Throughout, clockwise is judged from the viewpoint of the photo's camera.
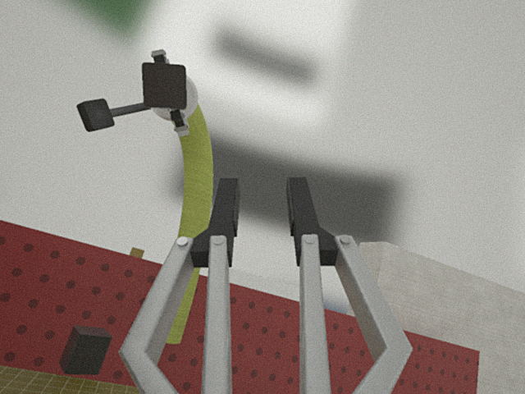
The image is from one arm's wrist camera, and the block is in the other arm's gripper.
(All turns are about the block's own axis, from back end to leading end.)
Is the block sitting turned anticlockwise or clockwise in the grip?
Clockwise
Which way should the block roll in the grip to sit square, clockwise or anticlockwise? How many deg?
Anticlockwise, 15.3°
